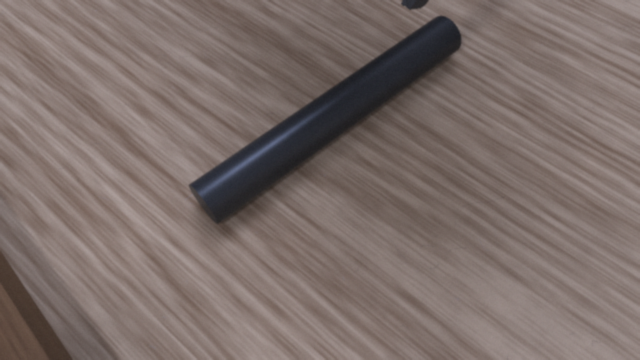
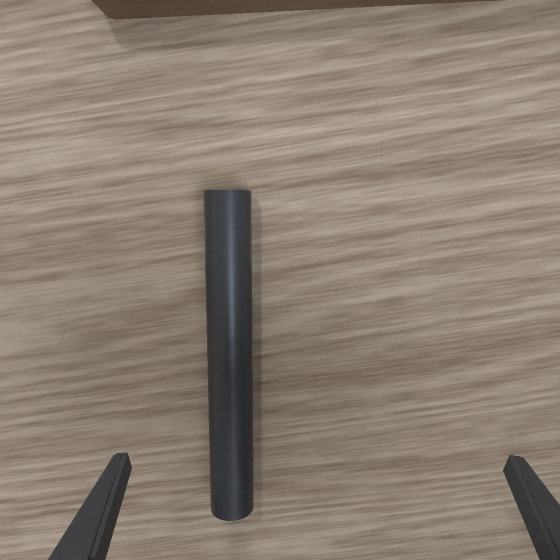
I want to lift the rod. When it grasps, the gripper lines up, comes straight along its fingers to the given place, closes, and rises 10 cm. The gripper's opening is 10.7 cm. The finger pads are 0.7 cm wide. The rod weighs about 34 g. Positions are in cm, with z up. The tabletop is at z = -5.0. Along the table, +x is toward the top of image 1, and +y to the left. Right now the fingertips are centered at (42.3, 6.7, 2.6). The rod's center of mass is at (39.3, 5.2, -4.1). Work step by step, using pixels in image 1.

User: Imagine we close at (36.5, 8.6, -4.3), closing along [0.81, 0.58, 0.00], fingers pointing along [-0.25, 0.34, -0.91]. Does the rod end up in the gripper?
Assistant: Open fingertips: (190, 88) and (331, 272)
Their height above the table: 0.7 cm
Way in: clear.
The fingers overlap it by 1.5 cm from their tips.
Width at the pads: 1.9 cm
Once gripped, the pads press on it about 5° from head-on.
Weight: about 34 g
Center of mass: (336, 110)
The pads can hold that.
Answer: Yes.
